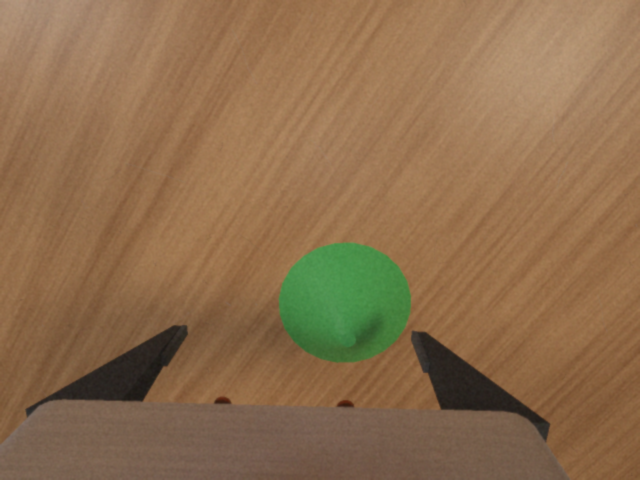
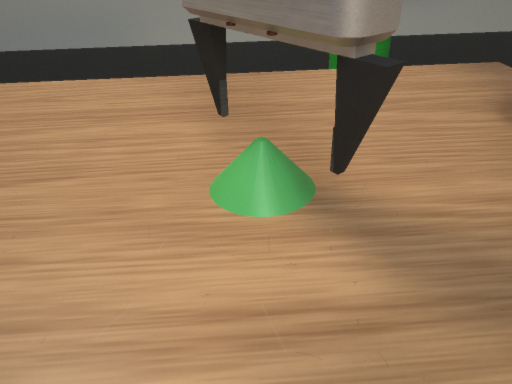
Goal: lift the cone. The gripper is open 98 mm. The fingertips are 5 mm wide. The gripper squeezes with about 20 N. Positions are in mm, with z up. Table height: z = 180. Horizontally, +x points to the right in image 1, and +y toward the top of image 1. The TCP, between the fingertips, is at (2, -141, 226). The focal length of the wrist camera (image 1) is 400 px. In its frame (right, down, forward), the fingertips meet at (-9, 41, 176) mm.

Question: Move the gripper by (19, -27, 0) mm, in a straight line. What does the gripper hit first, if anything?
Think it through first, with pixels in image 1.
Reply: Path of the gripper's tip: (299, 332) to (342, 384)
Height above the table: 46 mm to 46 mm
Nothing is in the way.
Answer: Nothing
